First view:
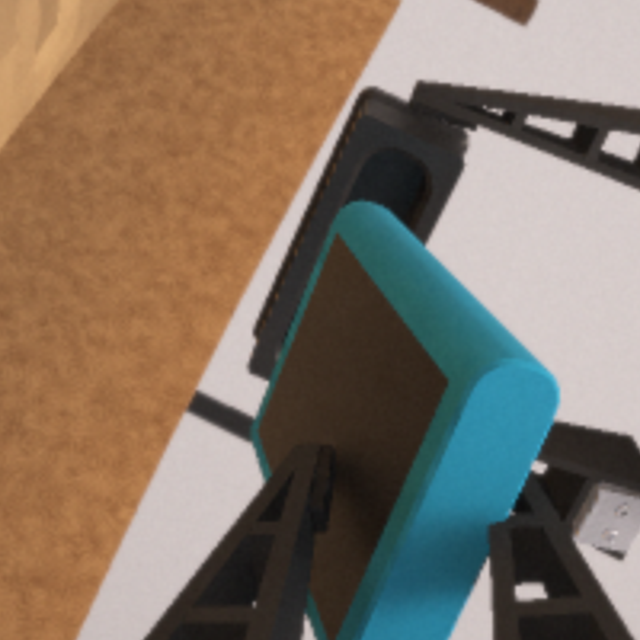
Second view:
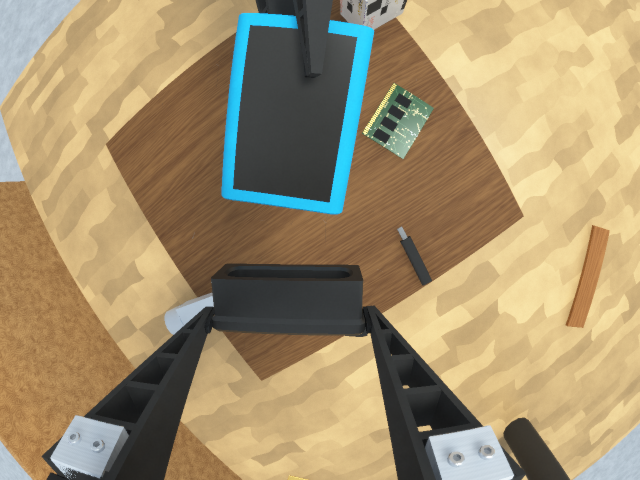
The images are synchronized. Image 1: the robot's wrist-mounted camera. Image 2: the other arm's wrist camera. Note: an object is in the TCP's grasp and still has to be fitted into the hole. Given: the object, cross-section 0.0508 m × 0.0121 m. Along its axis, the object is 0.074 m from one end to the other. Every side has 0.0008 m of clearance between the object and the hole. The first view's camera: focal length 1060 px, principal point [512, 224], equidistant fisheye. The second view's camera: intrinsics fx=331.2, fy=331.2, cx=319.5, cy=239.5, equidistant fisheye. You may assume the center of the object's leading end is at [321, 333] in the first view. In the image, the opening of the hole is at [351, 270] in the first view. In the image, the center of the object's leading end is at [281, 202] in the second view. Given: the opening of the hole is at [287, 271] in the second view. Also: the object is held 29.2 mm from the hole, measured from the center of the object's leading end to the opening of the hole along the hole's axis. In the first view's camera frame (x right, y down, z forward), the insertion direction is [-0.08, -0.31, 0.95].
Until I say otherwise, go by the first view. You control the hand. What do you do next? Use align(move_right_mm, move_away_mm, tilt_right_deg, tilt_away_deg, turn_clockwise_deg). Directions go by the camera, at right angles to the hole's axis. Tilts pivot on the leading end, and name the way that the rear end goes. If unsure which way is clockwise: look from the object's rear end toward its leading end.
align(3.0, -1.8, -15, 6, 1)

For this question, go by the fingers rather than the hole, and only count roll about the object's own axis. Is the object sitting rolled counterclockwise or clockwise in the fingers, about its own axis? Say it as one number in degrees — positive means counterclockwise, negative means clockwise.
-27
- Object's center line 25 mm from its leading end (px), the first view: [351, 389]
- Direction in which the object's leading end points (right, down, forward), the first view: [-0.35, -0.26, 0.90]
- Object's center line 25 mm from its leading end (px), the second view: [288, 143]
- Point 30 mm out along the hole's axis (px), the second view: [286, 200]
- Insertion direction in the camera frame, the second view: [0.00, 0.98, 0.20]
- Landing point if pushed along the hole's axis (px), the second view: [283, 270]
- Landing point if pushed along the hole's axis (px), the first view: [334, 275]
